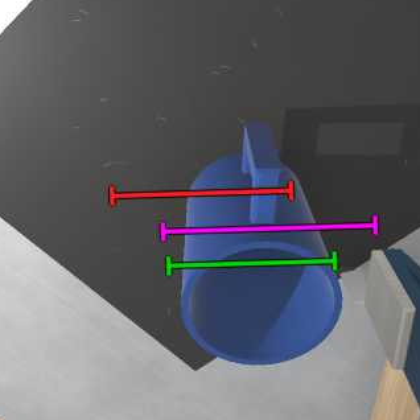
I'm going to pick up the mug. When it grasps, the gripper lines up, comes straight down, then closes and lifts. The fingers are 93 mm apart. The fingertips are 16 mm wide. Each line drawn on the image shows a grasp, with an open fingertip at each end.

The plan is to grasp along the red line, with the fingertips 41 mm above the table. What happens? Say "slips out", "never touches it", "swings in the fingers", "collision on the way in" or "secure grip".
collision on the way in
